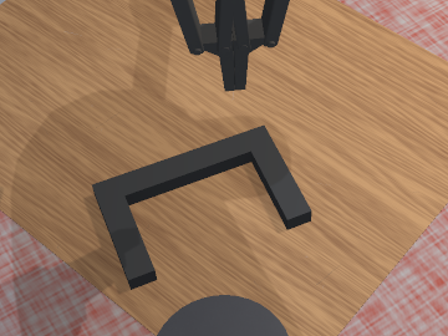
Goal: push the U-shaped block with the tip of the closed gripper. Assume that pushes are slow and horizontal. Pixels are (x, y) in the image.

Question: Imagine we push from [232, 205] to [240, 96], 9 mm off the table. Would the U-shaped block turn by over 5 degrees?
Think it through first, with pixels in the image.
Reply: In the image, it goes mostly up.
The center of mass is at [195, 190].
The push's line passes right of the center of mass.
Pushing up, right of the center of mass, turns it counterclockwise.
Answer: Yes.
